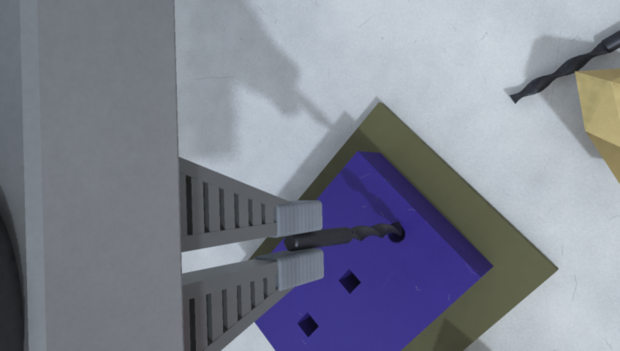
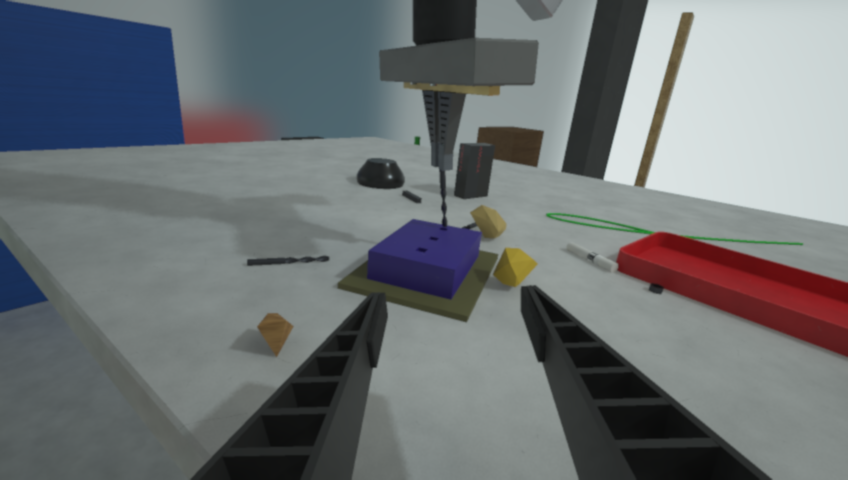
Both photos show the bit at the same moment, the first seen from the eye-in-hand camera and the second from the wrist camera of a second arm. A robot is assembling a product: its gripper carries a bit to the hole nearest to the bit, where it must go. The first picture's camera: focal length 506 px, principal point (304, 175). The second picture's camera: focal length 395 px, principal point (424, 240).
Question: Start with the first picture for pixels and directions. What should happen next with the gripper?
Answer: Tilt the bit's tail end 4° toward the bottom of the picture and 8° toward the viewer, pivoting on its leading end. Move the bit 1 mm toward the bottom of the picture and 2 mm away from the viewer. Then push it straight in.
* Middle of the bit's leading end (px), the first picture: (399, 228)
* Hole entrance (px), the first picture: (395, 233)
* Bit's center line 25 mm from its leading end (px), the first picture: (361, 233)
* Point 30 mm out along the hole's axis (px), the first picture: (361, 243)
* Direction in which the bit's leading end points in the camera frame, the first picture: [0.64, 0.02, 0.77]
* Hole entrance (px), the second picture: (443, 228)
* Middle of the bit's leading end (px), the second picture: (444, 226)
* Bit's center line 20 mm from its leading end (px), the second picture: (443, 204)
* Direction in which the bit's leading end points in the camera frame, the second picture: [0.06, 0.92, 0.38]
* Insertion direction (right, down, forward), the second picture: [-0.09, 0.93, 0.35]
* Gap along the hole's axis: 1 mm
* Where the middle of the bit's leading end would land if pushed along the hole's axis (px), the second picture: (444, 228)
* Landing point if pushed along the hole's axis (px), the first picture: (400, 228)
